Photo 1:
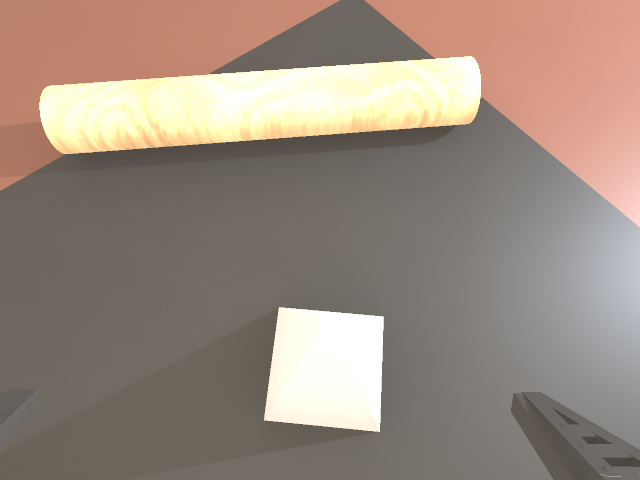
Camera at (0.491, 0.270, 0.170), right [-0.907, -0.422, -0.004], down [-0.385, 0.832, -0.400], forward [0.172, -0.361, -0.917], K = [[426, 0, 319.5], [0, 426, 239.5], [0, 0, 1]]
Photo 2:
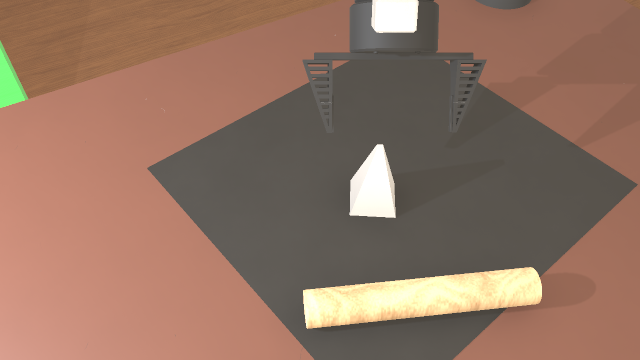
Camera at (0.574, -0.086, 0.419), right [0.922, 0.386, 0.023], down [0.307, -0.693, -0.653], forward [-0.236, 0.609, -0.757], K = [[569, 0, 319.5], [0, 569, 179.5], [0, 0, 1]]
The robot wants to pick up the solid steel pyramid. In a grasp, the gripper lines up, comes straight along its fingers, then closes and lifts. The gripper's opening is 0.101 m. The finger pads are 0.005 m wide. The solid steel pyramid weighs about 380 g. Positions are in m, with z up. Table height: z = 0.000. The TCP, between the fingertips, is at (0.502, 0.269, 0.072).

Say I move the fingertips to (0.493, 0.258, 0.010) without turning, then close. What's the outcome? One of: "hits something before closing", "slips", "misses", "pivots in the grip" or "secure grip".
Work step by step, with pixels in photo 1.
Open fingertips: (187, 390) and (472, 392)
Their height above the table: 0.010 m
Way in: clear.
The fingers overlap it by 0.013 m from their tips.
Width at the pads: 0.037 m
Once gripped, the pads press on it about 15° from head-on.
Weight: about 380 g
Center of mass: (327, 358)
The pads can hold that.
Answer: secure grip
